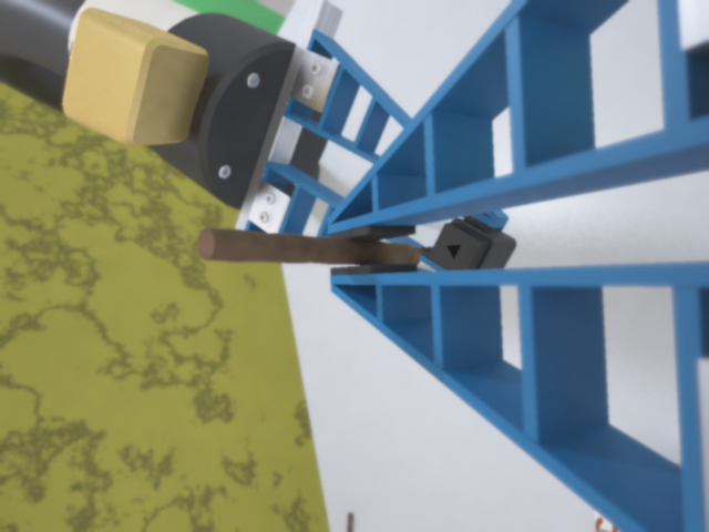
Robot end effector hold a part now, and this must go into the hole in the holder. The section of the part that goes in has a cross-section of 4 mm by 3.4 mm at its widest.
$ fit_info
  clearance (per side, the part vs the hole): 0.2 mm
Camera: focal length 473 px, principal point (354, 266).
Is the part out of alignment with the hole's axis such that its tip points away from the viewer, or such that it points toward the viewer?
Toward
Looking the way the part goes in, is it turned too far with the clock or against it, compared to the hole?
Against it
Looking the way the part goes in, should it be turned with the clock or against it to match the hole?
With it
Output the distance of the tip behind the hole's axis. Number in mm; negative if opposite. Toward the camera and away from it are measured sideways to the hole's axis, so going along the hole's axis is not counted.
-2.7
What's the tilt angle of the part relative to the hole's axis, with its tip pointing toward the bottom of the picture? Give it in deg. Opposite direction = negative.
3
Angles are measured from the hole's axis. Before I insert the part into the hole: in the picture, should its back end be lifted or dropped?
Dropped
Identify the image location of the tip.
(416, 255)
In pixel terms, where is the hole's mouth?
(453, 249)
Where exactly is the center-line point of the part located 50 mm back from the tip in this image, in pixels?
(223, 245)
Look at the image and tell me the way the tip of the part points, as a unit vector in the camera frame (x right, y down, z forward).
[0.72, 0.02, 0.69]
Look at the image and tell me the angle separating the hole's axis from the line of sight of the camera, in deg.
27 degrees
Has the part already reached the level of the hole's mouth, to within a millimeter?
No
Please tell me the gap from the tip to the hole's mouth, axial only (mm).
24.6 mm
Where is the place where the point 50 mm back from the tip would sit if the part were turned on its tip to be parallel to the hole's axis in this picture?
(247, 259)
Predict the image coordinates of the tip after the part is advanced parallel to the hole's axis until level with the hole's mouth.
(462, 254)
